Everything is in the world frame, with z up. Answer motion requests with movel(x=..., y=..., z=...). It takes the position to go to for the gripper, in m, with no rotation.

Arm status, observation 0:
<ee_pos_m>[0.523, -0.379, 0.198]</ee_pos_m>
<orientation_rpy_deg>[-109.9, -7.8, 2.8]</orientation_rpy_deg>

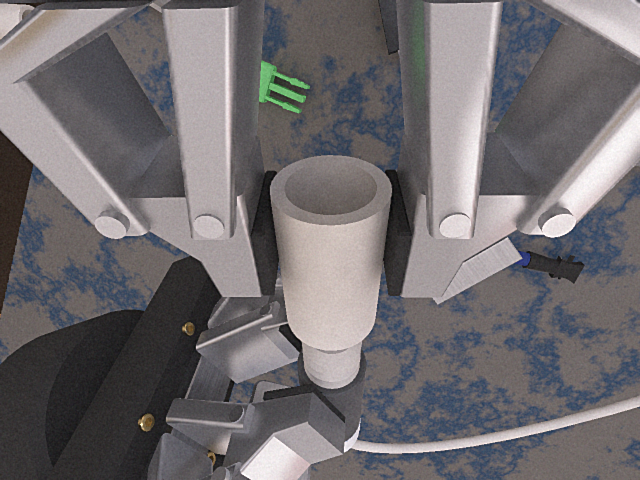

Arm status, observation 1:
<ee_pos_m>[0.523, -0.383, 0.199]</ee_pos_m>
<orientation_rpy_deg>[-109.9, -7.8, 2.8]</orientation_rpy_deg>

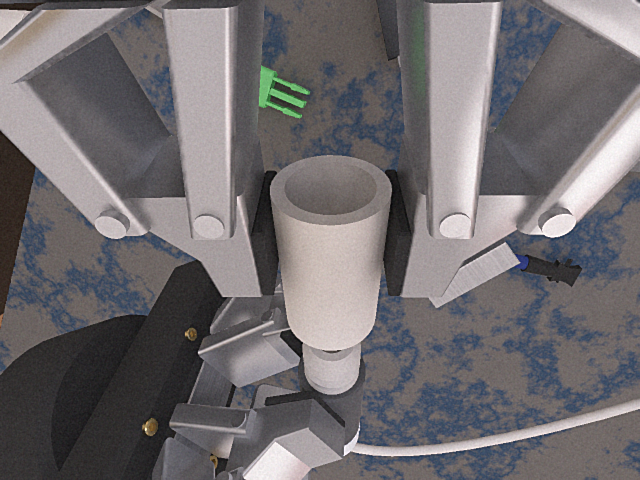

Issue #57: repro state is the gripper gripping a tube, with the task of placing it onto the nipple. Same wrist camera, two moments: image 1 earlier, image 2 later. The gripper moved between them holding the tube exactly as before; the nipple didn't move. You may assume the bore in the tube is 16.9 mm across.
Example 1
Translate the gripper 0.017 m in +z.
movel(x=0.523, y=-0.383, z=0.216)
